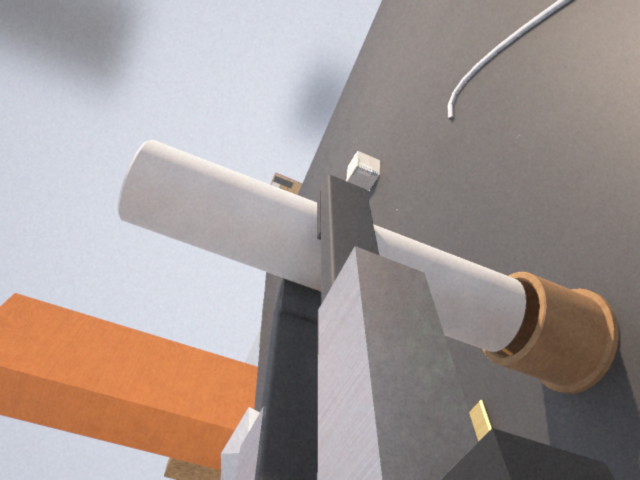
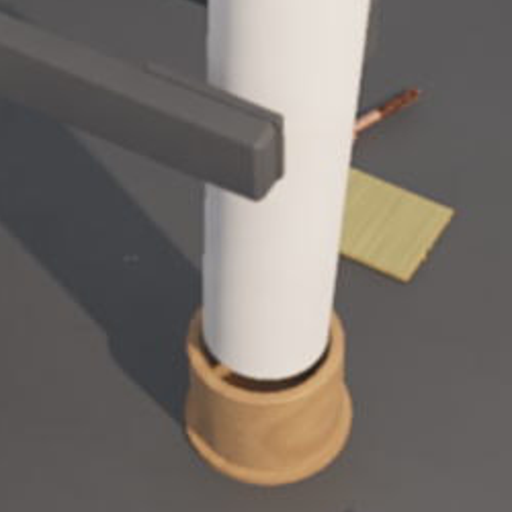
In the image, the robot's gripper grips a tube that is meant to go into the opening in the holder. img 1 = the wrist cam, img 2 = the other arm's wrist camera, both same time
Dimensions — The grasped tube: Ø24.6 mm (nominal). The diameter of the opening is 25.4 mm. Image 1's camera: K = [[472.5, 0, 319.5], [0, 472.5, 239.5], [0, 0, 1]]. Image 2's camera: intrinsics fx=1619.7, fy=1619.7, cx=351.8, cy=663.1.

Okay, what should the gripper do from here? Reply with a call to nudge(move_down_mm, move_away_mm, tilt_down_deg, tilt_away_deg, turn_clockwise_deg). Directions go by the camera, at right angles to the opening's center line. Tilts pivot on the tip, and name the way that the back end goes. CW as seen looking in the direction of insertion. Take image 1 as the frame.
nudge(-0.2, -0.1, 0, -4, 0)
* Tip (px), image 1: [500, 314]
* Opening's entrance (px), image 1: [508, 316]
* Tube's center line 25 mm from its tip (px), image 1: [430, 288]
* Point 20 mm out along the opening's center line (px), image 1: [456, 297]
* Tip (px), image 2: [265, 328]
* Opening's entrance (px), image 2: [265, 339]
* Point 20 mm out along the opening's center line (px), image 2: [262, 271]
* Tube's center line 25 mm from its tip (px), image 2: [271, 240]
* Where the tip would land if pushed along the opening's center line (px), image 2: [265, 338]
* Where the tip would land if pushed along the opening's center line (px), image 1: [508, 317]
